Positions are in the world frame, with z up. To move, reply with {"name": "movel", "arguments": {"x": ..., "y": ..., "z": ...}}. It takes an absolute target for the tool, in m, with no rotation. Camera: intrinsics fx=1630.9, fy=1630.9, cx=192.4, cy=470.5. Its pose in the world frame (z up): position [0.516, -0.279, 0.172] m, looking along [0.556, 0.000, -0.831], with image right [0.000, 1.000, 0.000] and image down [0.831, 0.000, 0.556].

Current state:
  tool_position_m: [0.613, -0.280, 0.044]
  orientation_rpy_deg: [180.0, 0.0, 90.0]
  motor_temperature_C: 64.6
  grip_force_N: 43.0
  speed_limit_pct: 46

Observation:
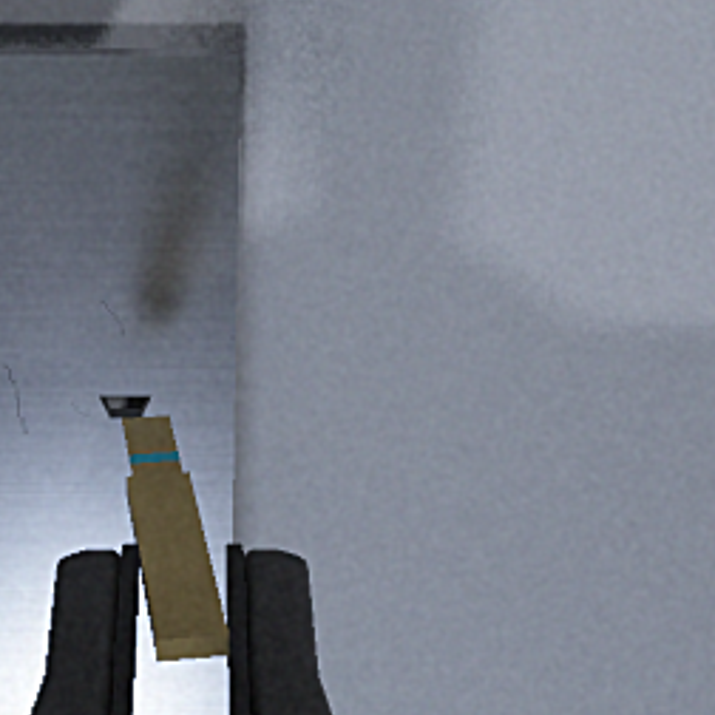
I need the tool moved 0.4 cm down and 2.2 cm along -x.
{"name": "movel", "arguments": {"x": 0.591, "y": -0.280, "z": 0.040}}

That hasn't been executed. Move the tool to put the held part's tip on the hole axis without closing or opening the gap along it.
{"name": "movel", "arguments": {"x": 0.616, "y": -0.283, "z": 0.044}}
